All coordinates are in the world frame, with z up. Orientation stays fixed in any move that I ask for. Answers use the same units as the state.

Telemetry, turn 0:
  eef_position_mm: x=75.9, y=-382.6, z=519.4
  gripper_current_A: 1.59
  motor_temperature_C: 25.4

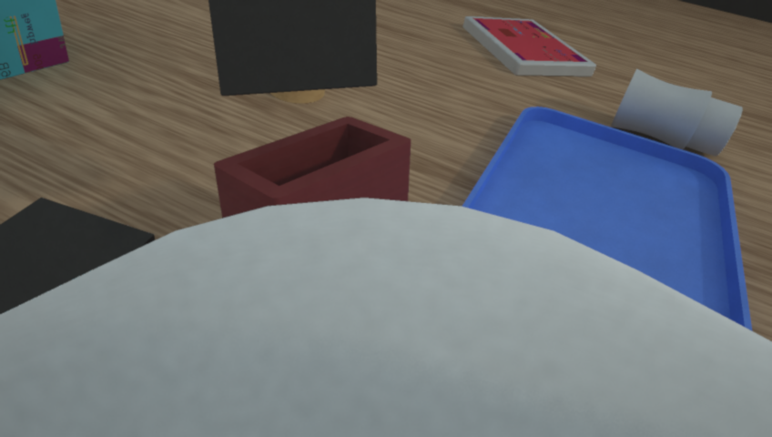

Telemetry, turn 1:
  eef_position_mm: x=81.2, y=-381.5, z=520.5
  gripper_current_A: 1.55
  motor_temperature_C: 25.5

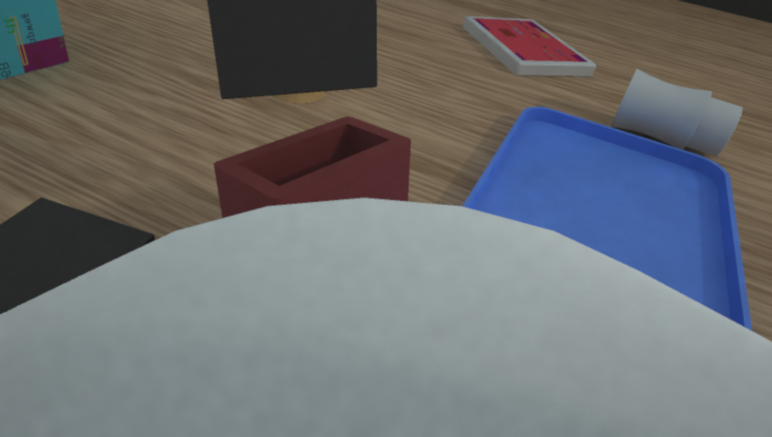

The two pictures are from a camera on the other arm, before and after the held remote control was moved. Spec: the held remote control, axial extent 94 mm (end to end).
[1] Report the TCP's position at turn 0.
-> x=75.9, y=-382.6, z=519.4
